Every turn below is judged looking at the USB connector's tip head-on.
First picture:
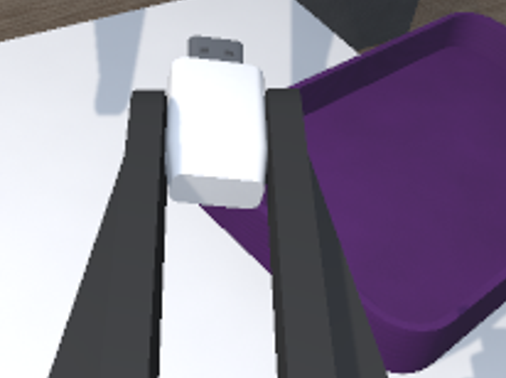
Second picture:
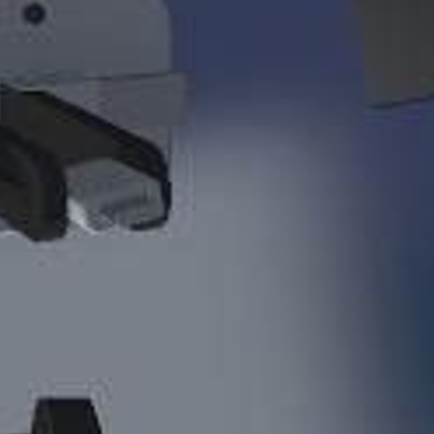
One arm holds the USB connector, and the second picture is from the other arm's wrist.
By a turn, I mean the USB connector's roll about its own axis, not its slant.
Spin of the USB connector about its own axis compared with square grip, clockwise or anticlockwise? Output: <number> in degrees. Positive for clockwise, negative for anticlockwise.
-10.0
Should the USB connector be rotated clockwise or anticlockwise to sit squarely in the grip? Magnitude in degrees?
10.0 degrees clockwise
